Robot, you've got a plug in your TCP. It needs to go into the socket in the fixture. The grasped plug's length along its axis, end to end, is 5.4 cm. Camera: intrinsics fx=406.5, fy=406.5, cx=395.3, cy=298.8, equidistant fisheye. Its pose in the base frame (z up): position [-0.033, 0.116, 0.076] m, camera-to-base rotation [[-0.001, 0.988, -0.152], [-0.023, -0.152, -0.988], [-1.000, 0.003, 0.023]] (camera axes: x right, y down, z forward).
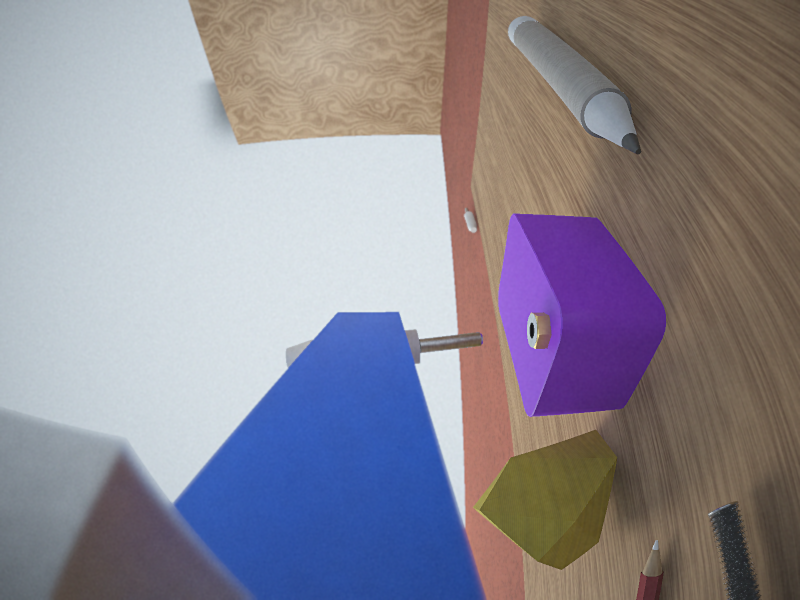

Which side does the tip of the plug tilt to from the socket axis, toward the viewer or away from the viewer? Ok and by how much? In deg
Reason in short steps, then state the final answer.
Tip at [481, 338]
50 mm back along its center line: [300, 358]
If it were straight, that would be at [302, 338]
The difference has a component of 3.7 px toward the viewer
At about 0.91 px/mm, that's 3.7 / 0.91 = 4.1 mm
Its tail end leans asin(4.1 / 50) = 5° that way, so its tip points away from the viewer
So: Away, 5°

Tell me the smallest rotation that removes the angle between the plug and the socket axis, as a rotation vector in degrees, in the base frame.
[4, -6, 0]

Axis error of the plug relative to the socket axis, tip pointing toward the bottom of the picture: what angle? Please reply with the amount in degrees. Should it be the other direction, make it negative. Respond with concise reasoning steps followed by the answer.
Tip at [481, 338]
50 mm back along its center line: [300, 358]
If it were straight, that would be at [302, 338]
The difference has a component of 18.9 px toward the bottom of the picture
At about 3.61 px/mm, that's 18.9 / 3.61 = 5.2 mm
Its tail end leans asin(5.2 / 50) = 6° that way, so its tip points toward the top of the picture
So: -6

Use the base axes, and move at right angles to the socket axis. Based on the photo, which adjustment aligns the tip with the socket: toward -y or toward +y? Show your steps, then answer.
Move toward the bottom of the picture ≈ -2.1 mm, along [1.00, -0.06, 0.00]
Move away from the viewer ≈ 2.2 mm, along [-0.06, -1.00, 0.00]
y: -2.1 × -0.06 + 2.2 × -1.0 = -2.1 mm
So: -y

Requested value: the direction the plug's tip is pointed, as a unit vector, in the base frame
[-0.11, -0.08, -0.99]

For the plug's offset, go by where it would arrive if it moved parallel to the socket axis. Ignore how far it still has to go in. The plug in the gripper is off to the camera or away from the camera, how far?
To the camera, 2.2 mm.

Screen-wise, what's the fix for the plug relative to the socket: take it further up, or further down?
Take it further up on the screen.

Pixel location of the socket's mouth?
[532, 330]

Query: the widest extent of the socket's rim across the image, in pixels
16 px

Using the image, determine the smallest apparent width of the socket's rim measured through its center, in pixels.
5 px

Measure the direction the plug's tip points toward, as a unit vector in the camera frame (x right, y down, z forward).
[0.99, -0.10, 0.07]

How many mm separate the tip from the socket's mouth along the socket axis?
15.5 mm

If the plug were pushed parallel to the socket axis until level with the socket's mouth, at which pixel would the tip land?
[534, 337]

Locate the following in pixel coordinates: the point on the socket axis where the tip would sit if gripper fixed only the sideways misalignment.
[480, 331]
